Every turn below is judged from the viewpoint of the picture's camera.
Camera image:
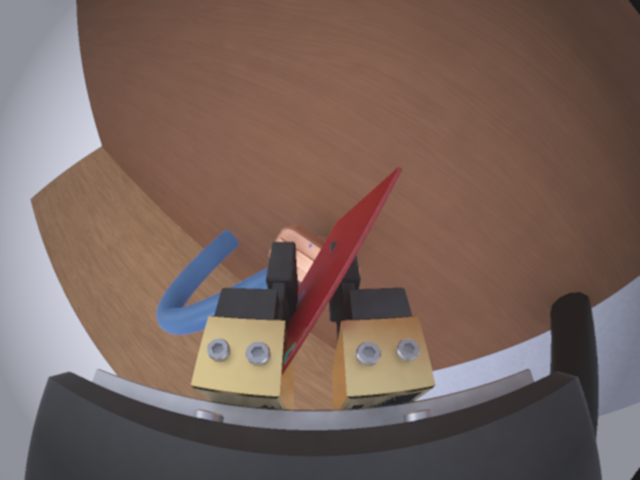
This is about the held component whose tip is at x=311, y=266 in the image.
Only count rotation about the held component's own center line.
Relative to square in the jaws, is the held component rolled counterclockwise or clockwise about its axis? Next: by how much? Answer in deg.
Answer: 31 deg clockwise
